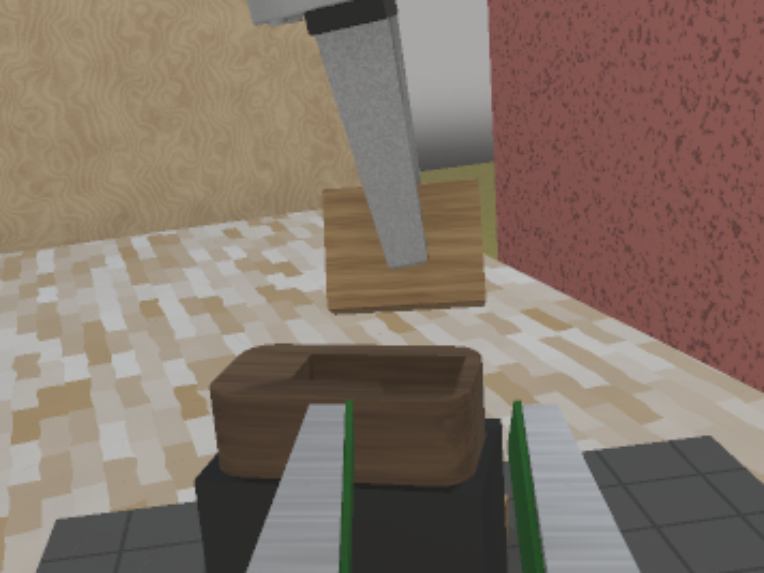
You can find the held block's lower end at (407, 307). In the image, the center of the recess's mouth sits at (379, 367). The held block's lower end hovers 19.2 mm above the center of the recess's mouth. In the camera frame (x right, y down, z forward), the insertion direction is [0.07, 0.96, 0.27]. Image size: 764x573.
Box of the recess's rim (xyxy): [290, 353, 466, 382]
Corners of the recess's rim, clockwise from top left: (311, 353), (466, 356), (455, 382), (290, 379)
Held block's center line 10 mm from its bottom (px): (405, 275)
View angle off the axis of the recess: 69 deg
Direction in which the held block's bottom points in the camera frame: [0.05, 0.99, -0.14]
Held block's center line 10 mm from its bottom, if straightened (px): (405, 276)
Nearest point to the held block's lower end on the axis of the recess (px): (375, 308)
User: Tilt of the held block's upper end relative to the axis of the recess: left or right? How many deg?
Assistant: Right, 1 deg
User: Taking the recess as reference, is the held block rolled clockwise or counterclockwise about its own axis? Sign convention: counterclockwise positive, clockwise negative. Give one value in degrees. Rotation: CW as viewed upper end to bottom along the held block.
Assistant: 10
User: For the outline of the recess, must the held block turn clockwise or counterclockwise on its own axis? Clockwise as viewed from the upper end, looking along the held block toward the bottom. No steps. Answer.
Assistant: Clockwise
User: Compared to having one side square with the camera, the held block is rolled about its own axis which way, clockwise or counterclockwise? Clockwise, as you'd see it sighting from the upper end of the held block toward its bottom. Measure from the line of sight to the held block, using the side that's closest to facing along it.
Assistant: Clockwise
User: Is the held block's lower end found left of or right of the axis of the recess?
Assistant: Right
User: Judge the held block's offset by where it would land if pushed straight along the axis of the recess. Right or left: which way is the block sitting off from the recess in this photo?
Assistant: right
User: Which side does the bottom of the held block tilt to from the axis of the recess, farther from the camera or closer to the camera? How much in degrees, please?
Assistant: Closer, 24 deg
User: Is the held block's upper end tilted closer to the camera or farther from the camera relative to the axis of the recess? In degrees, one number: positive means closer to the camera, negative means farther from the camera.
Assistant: -24
